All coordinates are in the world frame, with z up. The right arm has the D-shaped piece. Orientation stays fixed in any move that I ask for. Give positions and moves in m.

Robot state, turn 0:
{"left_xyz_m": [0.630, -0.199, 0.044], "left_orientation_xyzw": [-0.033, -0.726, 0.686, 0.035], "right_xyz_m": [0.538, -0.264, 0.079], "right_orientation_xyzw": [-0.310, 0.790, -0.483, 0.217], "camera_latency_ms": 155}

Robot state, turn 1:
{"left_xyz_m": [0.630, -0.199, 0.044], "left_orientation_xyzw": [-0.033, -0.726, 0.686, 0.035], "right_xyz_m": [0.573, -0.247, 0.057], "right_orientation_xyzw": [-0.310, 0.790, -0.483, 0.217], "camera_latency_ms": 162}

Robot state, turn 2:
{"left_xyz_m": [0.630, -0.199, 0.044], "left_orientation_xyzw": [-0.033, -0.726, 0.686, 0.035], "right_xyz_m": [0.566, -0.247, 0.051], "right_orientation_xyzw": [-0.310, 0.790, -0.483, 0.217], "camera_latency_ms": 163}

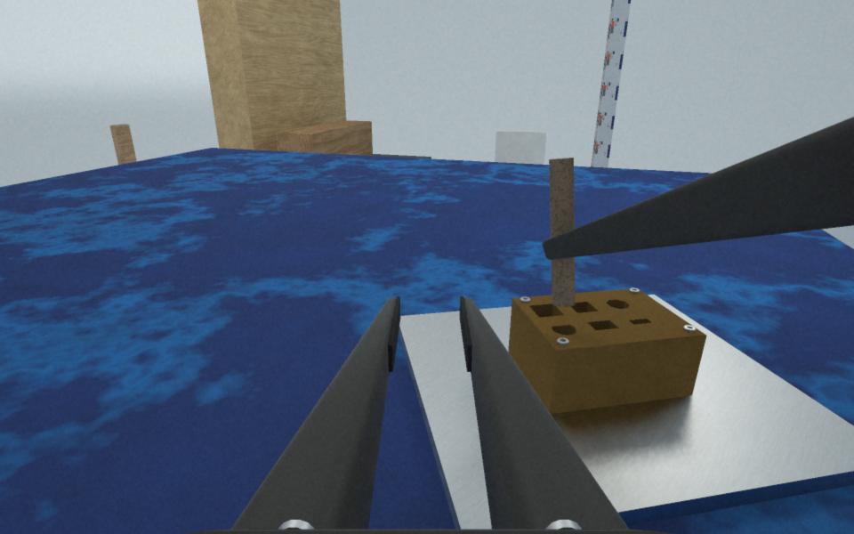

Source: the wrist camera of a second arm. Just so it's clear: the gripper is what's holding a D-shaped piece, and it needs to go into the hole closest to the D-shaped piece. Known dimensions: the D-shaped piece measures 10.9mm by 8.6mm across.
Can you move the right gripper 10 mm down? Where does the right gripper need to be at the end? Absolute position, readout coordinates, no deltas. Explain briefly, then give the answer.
Now at [0.566, -0.247, 0.051]
Move by [0.000, 0.000, -0.010]
x: 0.566 + 0.000 = 0.566
y: -0.247 + 0.000 = -0.247
z: 0.051 - 0.010 = 0.041
So: [0.566, -0.247, 0.041]
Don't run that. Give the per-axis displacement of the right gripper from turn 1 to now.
[-0.007, 0.000, -0.006]
